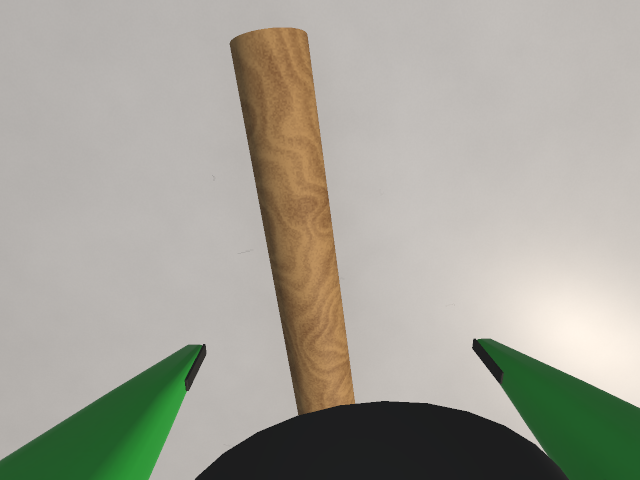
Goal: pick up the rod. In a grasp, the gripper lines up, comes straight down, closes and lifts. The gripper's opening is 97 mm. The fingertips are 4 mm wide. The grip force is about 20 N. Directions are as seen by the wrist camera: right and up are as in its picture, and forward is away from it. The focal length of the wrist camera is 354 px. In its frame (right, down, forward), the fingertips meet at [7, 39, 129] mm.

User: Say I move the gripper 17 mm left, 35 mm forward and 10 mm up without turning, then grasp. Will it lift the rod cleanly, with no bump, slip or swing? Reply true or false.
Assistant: true

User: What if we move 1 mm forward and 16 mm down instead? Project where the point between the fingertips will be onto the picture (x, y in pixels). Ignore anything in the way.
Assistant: [340, 389]

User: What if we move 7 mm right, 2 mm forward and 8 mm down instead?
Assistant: [358, 365]

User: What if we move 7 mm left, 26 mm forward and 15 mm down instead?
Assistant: [320, 362]
